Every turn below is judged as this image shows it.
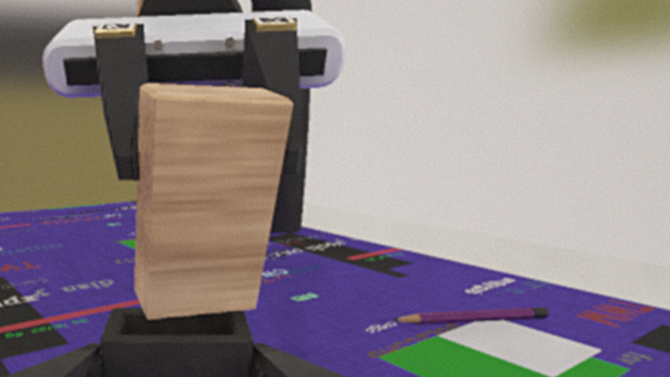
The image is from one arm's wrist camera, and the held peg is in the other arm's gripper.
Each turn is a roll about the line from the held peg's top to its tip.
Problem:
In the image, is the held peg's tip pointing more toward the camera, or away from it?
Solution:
away
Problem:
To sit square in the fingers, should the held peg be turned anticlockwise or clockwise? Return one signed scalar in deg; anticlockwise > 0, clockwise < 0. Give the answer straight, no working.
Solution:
-16
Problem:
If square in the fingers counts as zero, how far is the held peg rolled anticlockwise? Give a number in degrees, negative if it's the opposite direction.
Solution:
16
